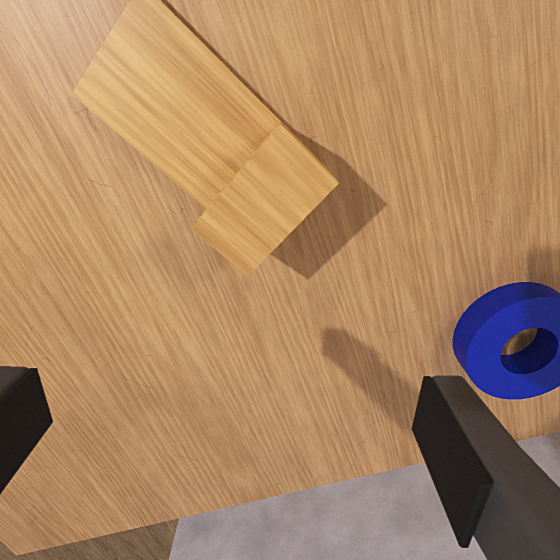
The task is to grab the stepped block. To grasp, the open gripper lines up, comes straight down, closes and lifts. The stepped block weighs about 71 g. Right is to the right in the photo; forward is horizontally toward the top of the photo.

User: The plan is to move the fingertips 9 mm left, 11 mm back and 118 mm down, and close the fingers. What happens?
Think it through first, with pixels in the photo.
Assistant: Open fingertips: (162, 257) and (325, 261)
Their height above the table: 11 mm
Way in: clear.
The fingers overlap it by 33 mm from their tips.
They only catch its edge, so the first finger pushes it aside.
Answer: A finger catches its edge, and pushes it aside.

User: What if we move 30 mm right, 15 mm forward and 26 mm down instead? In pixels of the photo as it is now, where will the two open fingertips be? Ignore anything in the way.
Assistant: (192, 288) and (501, 295)

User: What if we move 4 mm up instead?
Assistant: (34, 407) and (420, 415)

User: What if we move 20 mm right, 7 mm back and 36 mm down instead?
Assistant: (174, 336) and (436, 342)

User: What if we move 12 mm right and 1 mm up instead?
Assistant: (95, 399) and (470, 407)

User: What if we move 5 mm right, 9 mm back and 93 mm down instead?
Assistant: (174, 273) and (359, 277)

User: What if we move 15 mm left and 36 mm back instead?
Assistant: (27, 498) and (343, 504)

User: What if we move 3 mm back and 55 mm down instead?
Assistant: (133, 297) and (366, 302)
